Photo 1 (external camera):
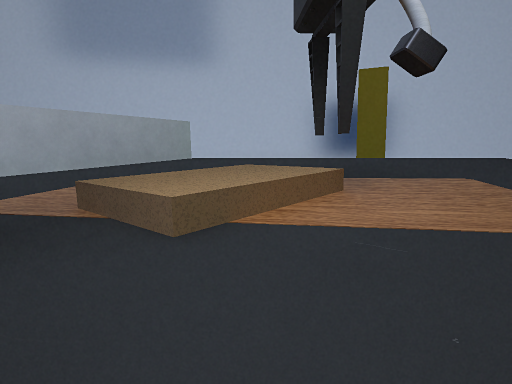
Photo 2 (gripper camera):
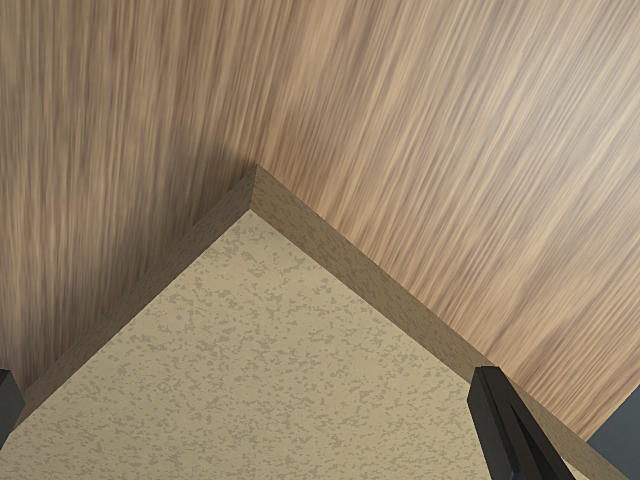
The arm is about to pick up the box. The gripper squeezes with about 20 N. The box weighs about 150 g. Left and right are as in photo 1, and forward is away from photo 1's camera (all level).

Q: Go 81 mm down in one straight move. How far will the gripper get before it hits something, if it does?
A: About 57 mm
